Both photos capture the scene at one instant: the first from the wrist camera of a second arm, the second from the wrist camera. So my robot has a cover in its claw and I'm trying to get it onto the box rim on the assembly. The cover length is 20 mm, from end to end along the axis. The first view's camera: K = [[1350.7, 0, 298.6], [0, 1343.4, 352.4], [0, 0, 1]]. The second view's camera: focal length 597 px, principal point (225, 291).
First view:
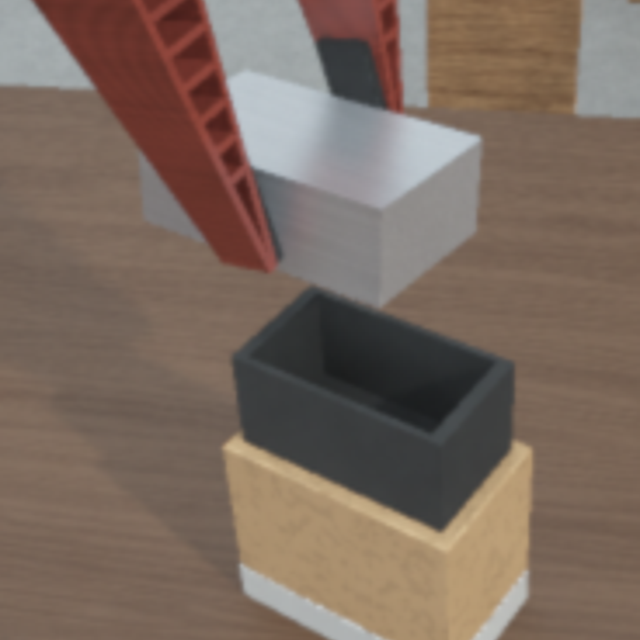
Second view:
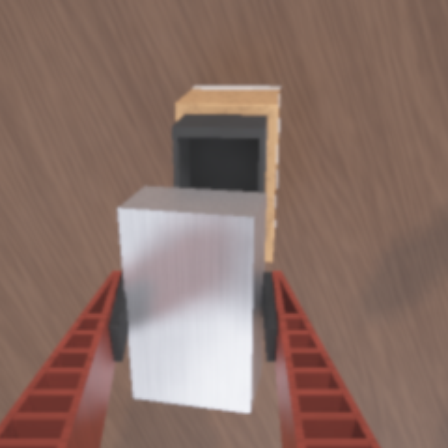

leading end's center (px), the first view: (308, 227)
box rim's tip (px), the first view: (370, 359)
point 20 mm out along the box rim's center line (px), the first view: (366, 281)
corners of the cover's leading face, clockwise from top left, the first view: (144, 221), (248, 159), (475, 233), (379, 309)
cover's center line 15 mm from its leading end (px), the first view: (307, 158)
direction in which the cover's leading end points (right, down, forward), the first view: [0.01, 0.82, 0.57]
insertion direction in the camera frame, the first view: [0.08, 0.76, 0.64]
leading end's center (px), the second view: (206, 283)
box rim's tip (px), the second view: (218, 208)
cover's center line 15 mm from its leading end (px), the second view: (193, 307)
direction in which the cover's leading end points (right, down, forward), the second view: [0.21, -0.43, 0.88]
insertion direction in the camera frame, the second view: [0.10, -0.43, 0.90]
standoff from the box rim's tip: 27.6 mm
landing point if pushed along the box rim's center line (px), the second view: (216, 249)
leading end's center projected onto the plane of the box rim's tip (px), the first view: (317, 335)
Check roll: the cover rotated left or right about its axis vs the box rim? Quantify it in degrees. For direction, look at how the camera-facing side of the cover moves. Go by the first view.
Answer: 0 degrees
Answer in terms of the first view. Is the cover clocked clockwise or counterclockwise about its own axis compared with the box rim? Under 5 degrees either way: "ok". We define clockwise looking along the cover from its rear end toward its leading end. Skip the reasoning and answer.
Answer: ok
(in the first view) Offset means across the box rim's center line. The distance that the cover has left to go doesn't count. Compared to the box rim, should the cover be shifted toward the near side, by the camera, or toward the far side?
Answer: Toward the near side, 9.0 mm.
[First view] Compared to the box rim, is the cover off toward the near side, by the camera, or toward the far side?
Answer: Toward the far side, 9.0 mm.
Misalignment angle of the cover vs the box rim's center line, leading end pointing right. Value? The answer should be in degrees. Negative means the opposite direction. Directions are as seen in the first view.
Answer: -4
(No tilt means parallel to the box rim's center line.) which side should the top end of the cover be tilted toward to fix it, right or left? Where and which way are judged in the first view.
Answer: left
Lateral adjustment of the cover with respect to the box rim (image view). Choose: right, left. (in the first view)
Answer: Right
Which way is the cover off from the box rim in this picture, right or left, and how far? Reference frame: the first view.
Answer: Left, 10.7 mm
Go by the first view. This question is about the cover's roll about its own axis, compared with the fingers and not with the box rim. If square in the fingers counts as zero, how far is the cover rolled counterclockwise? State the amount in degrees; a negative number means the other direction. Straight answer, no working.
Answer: 0
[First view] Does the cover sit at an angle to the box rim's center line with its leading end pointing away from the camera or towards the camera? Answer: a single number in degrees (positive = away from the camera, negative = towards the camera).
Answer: -5
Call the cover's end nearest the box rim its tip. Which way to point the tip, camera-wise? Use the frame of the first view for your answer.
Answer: Away from the camera.
